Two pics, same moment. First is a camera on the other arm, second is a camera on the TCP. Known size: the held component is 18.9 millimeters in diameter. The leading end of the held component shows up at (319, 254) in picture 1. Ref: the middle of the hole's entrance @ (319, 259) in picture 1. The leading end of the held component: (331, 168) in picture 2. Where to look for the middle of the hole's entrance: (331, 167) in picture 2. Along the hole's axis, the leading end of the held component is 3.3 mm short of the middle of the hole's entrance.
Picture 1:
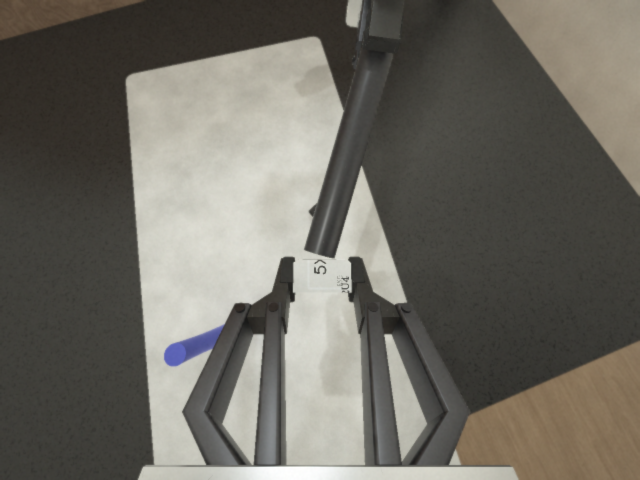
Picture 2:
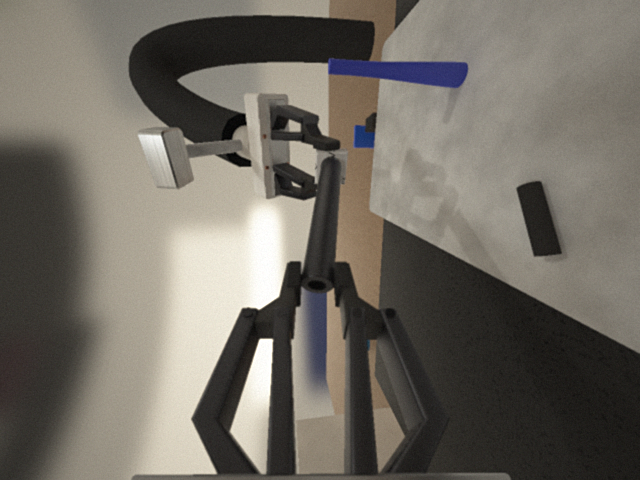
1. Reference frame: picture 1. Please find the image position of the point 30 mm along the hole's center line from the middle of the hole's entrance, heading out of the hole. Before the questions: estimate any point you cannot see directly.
(319, 209)
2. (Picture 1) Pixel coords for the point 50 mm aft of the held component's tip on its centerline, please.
(342, 172)
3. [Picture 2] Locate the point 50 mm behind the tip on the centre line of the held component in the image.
(326, 202)
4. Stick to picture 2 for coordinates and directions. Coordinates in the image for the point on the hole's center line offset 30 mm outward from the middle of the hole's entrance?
(332, 177)
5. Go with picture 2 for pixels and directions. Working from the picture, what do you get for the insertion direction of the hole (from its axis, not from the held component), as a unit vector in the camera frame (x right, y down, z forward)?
[0.03, -0.53, 0.85]
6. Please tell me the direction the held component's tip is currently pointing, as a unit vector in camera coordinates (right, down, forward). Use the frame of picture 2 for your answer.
[0.11, -0.74, 0.66]
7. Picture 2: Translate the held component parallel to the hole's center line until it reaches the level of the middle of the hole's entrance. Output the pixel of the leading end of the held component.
(330, 167)
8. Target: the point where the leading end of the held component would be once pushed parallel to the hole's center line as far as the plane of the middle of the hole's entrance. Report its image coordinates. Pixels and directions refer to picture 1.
(319, 259)
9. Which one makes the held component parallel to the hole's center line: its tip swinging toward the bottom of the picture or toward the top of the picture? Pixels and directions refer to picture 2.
Down
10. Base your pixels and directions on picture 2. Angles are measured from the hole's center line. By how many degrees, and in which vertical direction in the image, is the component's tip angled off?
16° up
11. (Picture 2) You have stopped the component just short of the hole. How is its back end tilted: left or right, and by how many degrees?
Left, 4°
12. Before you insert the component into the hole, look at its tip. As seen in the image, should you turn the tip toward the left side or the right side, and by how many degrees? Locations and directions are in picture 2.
The left side, 4 degrees
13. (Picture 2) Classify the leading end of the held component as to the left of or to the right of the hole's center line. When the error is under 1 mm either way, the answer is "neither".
neither
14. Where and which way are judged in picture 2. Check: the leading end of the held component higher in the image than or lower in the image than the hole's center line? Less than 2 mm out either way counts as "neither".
neither
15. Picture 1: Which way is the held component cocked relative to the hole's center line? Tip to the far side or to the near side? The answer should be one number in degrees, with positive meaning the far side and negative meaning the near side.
4
